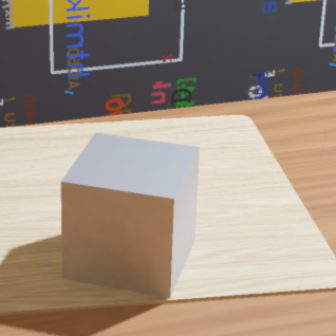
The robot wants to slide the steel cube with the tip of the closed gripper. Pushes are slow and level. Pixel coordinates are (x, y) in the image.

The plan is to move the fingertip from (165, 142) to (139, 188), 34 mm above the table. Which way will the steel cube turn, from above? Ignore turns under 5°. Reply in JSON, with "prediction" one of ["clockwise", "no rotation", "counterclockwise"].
{"prediction": "no rotation"}
